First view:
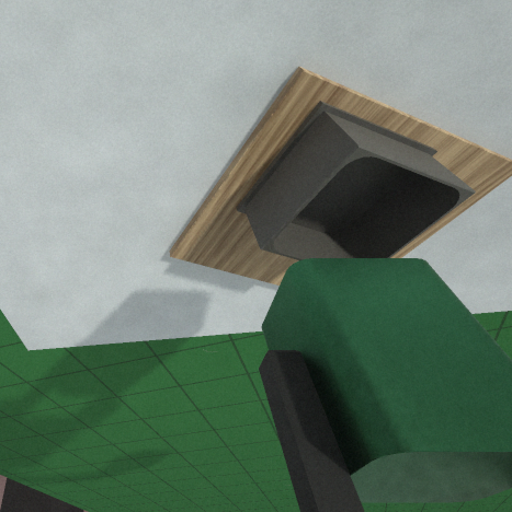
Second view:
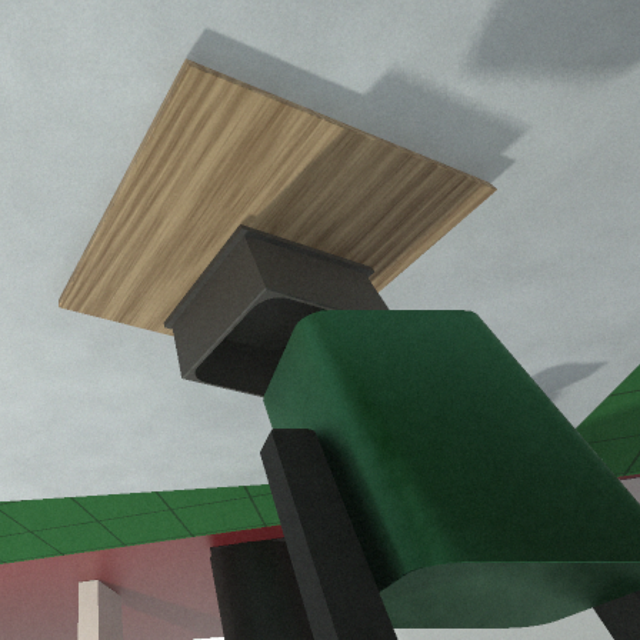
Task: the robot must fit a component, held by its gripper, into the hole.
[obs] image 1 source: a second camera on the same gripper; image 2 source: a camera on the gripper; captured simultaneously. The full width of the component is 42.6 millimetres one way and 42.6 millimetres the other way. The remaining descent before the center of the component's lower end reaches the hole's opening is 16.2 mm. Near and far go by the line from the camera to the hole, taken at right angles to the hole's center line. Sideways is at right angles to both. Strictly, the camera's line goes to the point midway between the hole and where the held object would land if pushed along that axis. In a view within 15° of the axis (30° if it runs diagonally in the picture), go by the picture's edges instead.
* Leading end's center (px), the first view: (337, 300)
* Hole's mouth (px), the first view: (361, 223)
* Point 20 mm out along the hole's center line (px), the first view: (398, 272)
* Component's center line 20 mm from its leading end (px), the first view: (370, 361)
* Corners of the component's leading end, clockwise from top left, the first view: (291, 257), (436, 257), (373, 333), (257, 333)
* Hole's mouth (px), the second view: (285, 355)
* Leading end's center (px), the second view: (361, 364)
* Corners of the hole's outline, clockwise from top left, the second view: (267, 292), (395, 329), (299, 404), (187, 378)
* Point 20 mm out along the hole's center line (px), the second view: (310, 418)
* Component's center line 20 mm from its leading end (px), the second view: (404, 444)
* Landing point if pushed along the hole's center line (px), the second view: (334, 314)
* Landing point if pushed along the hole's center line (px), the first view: (316, 261)

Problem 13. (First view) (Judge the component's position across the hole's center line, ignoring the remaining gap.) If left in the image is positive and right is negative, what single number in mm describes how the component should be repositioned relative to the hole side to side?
-18.9 mm

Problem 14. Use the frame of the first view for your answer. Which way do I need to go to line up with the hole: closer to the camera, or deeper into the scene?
Closer to the camera.

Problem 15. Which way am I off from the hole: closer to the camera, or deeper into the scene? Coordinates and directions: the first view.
Deeper into the scene.

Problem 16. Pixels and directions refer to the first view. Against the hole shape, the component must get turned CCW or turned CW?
CW

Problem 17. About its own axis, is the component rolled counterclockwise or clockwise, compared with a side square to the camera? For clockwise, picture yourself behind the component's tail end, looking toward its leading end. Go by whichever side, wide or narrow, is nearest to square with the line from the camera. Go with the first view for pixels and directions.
Clockwise

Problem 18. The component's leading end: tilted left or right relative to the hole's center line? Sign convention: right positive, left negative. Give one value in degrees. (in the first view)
0

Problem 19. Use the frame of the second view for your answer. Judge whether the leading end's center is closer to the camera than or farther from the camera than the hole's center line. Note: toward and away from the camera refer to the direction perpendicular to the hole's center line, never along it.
Closer

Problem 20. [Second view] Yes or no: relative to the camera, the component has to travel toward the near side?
No
